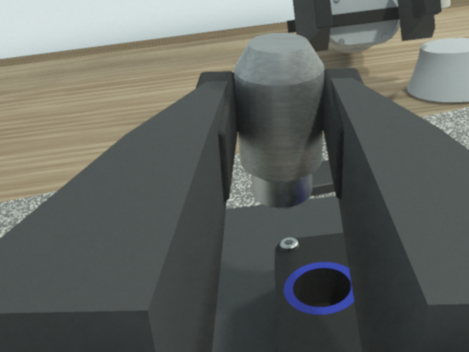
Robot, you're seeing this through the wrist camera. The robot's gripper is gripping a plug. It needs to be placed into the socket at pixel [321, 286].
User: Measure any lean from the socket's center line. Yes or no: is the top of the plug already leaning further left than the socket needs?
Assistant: no
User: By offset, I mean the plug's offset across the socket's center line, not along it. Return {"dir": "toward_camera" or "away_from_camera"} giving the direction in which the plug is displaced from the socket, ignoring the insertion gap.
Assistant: {"dir": "away_from_camera"}
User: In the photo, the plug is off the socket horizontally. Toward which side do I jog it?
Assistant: The right side
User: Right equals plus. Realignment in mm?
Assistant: 8.6 mm
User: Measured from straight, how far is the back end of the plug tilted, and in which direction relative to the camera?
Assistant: 8°, toward the camera
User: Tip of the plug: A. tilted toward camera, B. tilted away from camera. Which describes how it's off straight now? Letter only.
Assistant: B
